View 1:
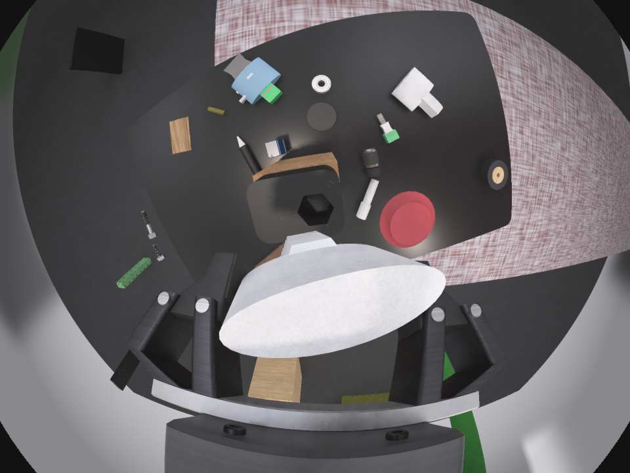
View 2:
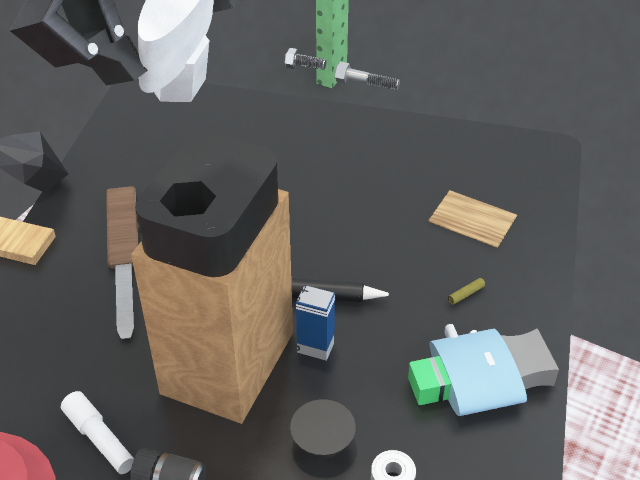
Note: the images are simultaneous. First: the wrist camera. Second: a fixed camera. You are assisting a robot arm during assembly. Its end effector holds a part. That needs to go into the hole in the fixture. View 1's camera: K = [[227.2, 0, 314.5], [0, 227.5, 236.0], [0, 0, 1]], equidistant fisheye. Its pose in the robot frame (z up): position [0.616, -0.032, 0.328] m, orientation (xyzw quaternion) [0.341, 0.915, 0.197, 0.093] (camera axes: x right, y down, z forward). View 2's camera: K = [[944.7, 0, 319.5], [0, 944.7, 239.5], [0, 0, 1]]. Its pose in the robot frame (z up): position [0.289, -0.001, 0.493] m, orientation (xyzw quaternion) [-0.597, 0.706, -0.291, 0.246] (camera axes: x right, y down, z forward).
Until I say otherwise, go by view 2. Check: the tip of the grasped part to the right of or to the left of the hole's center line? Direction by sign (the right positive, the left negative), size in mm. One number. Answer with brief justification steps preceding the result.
Tip at (174, 80), hole at (188, 198)
Gap along the axis ≈ 73.2 mm
Pushed straight in, it lands at (190, 195)
Its miss has a component of 2.5 px to the right
Scale that way ≈ 1.93 px/mm
Offset = 2.5 / 1.93 = 1.3 mm
So: 1.3
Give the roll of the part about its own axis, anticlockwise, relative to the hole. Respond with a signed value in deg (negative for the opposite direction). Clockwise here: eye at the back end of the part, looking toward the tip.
0
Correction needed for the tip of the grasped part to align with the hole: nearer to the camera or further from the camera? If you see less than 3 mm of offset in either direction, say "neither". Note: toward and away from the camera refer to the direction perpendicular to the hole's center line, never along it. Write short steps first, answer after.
View 2: tip at (174, 80), hole at (188, 198)
View 1: tip at (305, 257), hole at (315, 210)
Let g be the gap along the axis, d the offset away from view 2's camera, and s the offset to the right in view 2
s ≈ 1.3 mm
In view 2 it looks 55.6 mm out along the axis: 0.74 g + 0.67 d = 55.6
In view 1 it looks -2.4 mm across the axis (right is positive): -0.67 d - 0.74 s = -2.4
Solving: g = 73.2 mm, d = 2.1 mm
So: neither
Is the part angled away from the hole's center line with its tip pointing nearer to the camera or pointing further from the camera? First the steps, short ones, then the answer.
If it were straight, the part would be seen about 55° from end-on
It's seen about 34° from end-on
Its back end leans 55 - 34 = 21° nearer to the camera, so its tip points further from the camera
So: Further
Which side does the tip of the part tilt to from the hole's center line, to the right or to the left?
Left
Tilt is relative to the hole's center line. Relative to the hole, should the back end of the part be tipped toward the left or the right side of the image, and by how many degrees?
Toward the left side, 6 degrees
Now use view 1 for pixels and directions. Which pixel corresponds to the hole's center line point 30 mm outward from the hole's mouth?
(314, 224)
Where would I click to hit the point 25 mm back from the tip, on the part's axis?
(314, 269)
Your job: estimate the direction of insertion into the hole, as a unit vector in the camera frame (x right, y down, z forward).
[0.04, -0.42, 0.91]
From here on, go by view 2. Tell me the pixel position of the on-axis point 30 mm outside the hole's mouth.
(182, 154)
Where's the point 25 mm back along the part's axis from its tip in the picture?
(176, 49)
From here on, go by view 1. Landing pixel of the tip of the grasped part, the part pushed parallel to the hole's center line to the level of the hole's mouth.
(312, 210)
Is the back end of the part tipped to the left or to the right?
right
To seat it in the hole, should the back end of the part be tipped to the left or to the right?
left
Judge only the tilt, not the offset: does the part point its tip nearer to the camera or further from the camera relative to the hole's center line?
Further
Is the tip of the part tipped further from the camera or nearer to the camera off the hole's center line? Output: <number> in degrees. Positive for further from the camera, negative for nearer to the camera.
20
